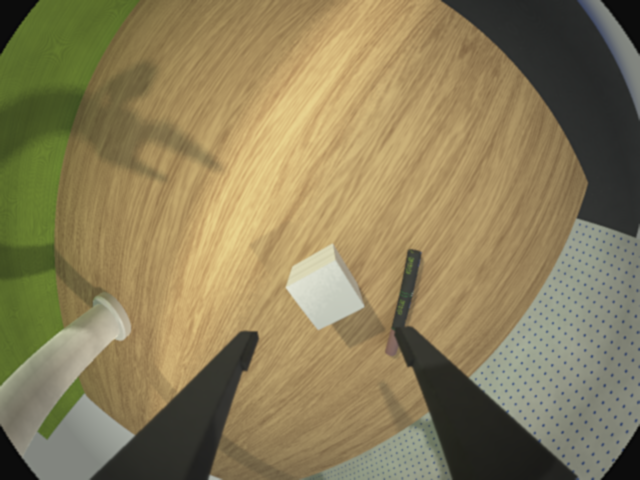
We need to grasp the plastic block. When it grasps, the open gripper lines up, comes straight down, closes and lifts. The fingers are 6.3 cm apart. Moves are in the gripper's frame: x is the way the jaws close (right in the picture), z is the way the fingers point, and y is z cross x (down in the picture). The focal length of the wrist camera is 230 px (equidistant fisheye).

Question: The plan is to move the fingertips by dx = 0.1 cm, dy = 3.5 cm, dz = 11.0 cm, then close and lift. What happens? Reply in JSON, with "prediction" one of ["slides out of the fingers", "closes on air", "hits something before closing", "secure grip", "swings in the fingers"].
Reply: {"prediction": "secure grip"}

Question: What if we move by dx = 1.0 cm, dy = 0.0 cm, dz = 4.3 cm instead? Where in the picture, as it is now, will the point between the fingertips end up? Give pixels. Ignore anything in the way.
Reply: (340, 291)

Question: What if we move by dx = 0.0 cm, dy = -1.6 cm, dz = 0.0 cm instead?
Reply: (325, 305)

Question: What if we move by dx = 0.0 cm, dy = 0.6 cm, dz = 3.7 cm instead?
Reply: (325, 305)

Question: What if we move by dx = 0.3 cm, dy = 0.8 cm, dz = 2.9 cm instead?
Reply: (330, 315)

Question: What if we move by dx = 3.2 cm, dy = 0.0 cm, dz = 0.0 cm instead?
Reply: (396, 330)

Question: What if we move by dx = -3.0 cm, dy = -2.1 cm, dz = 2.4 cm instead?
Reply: (267, 274)

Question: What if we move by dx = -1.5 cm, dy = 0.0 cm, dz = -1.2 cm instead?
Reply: (291, 353)

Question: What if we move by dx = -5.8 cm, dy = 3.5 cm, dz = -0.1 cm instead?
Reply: (226, 378)
